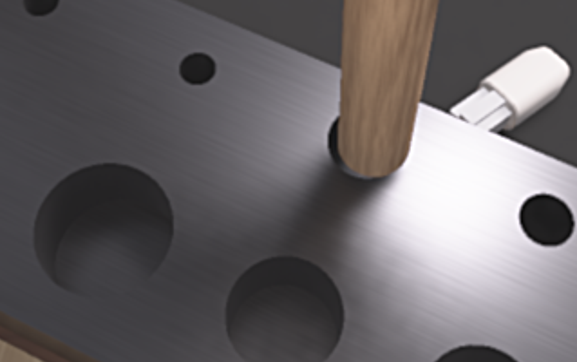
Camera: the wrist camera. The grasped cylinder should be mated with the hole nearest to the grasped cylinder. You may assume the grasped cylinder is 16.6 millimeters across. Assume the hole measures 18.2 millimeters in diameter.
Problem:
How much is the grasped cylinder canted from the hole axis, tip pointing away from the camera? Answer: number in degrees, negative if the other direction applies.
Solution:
-2
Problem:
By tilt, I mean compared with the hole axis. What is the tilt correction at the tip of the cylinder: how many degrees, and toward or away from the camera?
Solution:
2° away from the camera
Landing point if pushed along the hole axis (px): [372, 151]
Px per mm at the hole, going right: 4.3
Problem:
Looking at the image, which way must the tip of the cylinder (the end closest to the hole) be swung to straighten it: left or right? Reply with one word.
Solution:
left
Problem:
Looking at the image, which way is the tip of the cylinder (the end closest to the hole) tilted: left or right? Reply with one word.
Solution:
right
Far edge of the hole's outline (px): [373, 107]
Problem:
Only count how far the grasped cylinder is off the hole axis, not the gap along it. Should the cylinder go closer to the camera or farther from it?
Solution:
Farther
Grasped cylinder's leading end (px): [374, 143]
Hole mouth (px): [365, 141]
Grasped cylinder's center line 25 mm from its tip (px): [380, 89]
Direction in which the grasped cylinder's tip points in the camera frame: [0.02, 0.52, 0.85]
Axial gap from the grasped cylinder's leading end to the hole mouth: 4.8 mm
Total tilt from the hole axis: 4°
